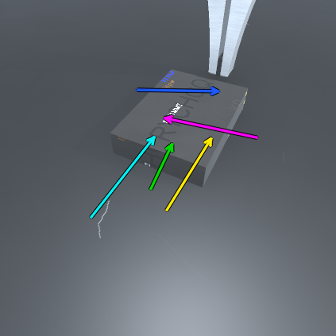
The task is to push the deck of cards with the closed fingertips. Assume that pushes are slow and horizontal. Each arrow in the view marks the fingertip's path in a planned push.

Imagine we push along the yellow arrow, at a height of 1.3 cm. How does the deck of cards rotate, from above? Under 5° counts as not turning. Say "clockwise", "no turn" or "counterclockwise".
counterclockwise
